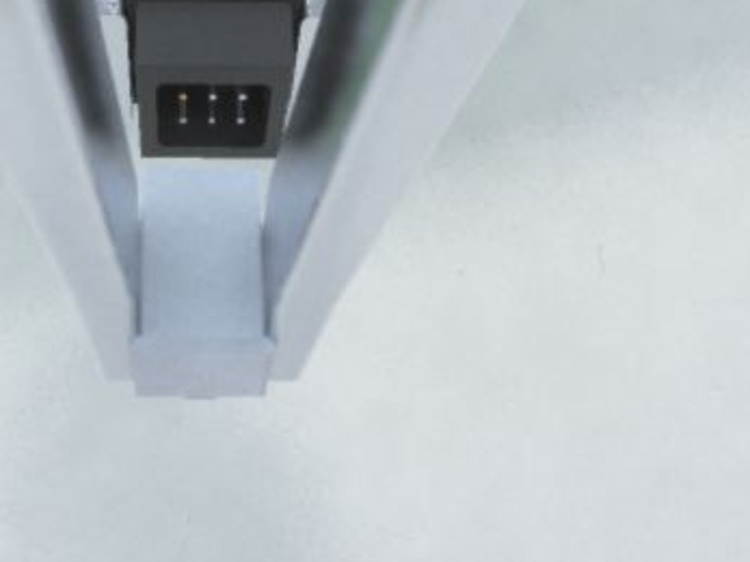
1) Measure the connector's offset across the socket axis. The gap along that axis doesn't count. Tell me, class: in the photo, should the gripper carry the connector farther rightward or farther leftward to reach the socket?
It should carry it farther rightward.
